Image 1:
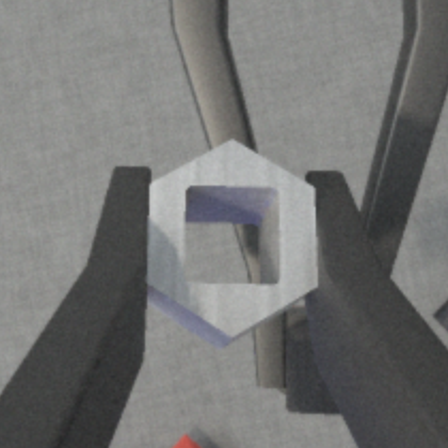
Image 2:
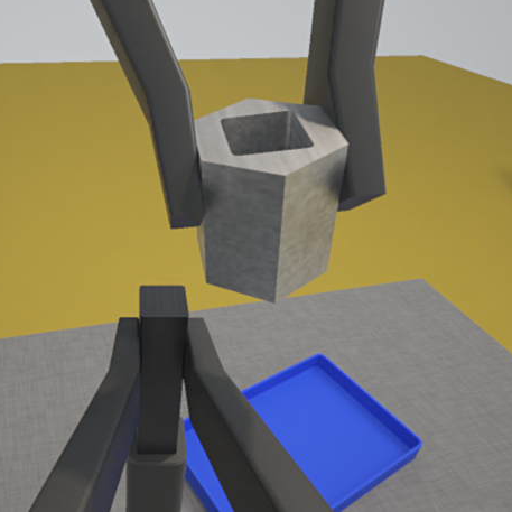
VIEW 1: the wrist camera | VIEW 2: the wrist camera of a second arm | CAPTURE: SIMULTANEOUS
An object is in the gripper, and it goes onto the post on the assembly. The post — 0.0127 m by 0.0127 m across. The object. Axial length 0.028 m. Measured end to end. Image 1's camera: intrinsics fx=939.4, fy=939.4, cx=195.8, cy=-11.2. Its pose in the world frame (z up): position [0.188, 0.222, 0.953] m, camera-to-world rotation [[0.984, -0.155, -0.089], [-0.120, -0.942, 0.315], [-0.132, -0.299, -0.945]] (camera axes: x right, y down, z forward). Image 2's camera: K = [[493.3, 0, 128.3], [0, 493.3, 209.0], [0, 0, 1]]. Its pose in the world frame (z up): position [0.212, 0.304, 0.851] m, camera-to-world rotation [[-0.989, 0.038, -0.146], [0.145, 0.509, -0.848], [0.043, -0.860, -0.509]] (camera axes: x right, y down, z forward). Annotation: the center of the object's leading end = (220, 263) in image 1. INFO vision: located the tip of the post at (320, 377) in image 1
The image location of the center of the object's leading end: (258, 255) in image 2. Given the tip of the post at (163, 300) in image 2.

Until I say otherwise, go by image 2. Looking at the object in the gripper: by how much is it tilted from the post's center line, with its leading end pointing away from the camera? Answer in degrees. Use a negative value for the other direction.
8
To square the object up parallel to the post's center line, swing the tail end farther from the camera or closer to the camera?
Farther
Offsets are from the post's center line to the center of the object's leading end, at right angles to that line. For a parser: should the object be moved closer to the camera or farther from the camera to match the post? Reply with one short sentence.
It should be moved farther from the camera.
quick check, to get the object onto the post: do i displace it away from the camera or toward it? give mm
away from the camera, 16 mm
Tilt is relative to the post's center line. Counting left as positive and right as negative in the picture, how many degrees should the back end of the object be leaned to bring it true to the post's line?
-6°
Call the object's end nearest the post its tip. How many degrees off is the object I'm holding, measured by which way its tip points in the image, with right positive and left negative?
6°
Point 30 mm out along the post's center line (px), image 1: (326, 395)
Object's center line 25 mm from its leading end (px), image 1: (230, 238)
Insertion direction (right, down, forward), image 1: [0.10, 0.30, 0.95]
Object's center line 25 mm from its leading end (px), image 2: (263, 149)
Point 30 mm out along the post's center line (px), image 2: (168, 202)
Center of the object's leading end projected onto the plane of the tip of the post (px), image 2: (241, 355)
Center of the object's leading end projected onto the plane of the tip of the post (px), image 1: (230, 266)
